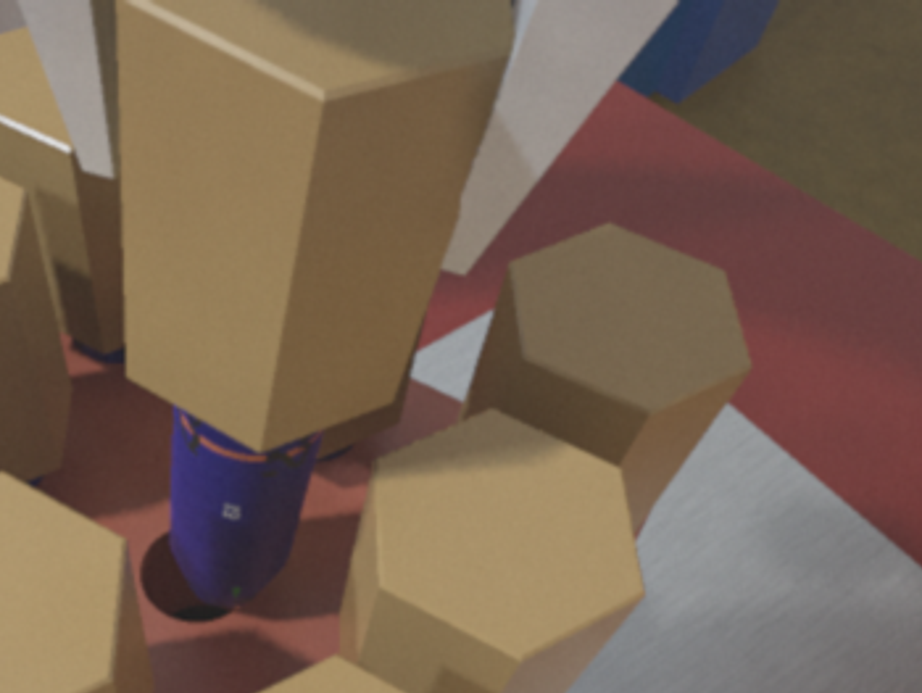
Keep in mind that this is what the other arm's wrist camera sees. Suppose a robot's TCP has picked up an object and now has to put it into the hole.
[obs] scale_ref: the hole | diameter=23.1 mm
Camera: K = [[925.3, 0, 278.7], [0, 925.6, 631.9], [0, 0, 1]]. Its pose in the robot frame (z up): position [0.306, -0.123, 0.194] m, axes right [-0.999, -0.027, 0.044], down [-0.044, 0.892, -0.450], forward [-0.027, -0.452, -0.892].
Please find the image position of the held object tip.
x=225, y=572
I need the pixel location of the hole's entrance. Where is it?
x=197, y=572
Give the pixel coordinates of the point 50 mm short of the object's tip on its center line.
x=251, y=408
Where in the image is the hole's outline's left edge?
x=139, y=574
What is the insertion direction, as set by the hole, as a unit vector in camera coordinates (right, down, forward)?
[-0.04, 0.45, 0.89]
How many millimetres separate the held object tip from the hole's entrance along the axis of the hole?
2 mm
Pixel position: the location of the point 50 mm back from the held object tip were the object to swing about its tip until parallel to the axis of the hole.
x=223, y=402
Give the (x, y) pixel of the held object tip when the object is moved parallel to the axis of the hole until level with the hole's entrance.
x=225, y=578
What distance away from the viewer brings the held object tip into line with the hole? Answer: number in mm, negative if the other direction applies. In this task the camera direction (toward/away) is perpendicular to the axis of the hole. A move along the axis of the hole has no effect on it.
2
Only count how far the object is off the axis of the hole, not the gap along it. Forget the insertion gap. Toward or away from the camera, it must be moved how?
Away from the camera
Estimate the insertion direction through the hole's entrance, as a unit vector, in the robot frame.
[0.00, 0.00, -1.00]
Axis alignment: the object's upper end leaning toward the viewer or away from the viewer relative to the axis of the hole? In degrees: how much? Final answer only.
toward, 1°
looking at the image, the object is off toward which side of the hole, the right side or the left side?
the right side
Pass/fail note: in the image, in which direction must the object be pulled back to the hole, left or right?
Left
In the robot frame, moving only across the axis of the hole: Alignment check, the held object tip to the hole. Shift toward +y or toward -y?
-y
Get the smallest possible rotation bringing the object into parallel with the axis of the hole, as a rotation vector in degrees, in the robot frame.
[1, 5, 0]
